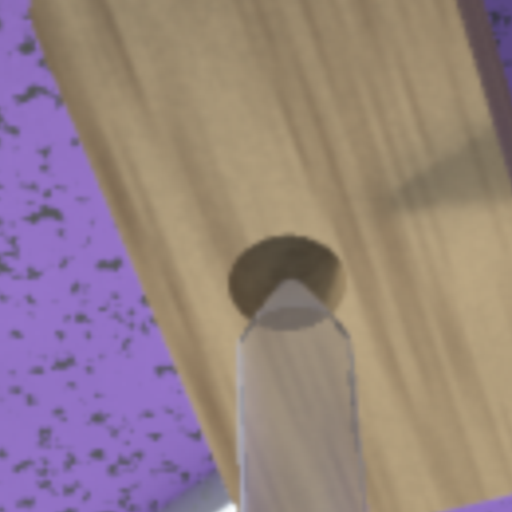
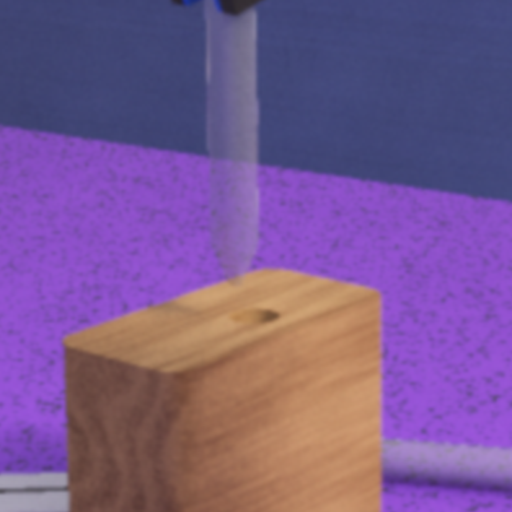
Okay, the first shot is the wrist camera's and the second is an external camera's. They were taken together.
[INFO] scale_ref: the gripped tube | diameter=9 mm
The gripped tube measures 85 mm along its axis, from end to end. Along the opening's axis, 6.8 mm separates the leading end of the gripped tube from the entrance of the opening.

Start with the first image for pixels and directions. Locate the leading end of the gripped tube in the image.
[291, 291]
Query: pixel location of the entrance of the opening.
[287, 283]
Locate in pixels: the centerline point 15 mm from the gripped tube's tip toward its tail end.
[298, 408]
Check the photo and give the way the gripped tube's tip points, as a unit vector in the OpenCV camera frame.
[-0.03, -0.58, 0.81]
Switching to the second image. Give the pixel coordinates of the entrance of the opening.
[254, 315]
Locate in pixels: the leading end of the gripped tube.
[235, 284]
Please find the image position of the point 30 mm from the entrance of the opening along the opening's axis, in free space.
[252, 162]
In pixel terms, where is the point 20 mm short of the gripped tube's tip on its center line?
[233, 181]
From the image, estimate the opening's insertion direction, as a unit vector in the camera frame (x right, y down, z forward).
[0.02, 0.98, 0.21]
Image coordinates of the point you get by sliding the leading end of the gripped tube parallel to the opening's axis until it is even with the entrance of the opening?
[236, 319]
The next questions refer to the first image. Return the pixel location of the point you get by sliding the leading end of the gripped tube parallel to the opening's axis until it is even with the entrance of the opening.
[288, 242]
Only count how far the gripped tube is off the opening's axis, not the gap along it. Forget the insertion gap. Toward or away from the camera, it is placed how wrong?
Too much toward the camera
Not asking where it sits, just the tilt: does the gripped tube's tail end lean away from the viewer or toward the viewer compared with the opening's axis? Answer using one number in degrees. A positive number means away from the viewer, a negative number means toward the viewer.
0
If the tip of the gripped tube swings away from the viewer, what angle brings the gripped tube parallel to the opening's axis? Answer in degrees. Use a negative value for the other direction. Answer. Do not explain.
0
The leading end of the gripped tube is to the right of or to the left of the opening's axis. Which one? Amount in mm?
0 mm
